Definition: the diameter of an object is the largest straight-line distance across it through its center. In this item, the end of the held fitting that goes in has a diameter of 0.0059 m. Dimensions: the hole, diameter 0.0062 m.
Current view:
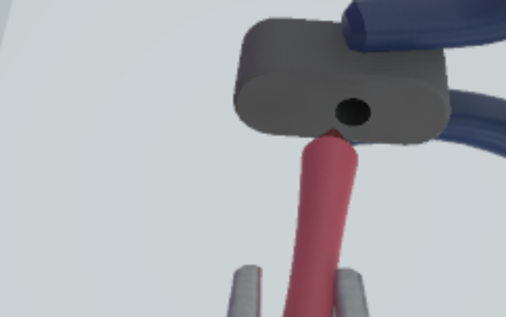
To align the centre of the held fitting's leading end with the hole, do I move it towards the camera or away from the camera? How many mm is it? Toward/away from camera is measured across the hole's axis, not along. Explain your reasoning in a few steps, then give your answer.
Tip at (333, 134), hole at (353, 112)
Gap along the axis ≈ 6.2 mm
Pushed straight in, it lands at (334, 110)
Its miss has a component of 1.1 px towards the camera
Scale that way ≈ 4.55 px/mm
Offset = 1.1 / 4.55 = 0.2 mm
=> 0.2 mm away
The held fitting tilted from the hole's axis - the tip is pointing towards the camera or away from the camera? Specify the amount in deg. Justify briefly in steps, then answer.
If it were straight, the held fitting would be seen about 40° from end-on
It's seen about 38° from end-on
Its back end leans 40 - 38 = 2° towards the camera, so its tip points away from the camera
=> 2° away
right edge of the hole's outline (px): (371, 113)
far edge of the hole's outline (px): (352, 126)
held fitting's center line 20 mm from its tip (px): (322, 214)
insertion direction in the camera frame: [0.06, -0.70, 0.71]
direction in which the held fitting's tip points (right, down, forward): [0.12, -0.66, 0.74]
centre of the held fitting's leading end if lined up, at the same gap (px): (352, 135)
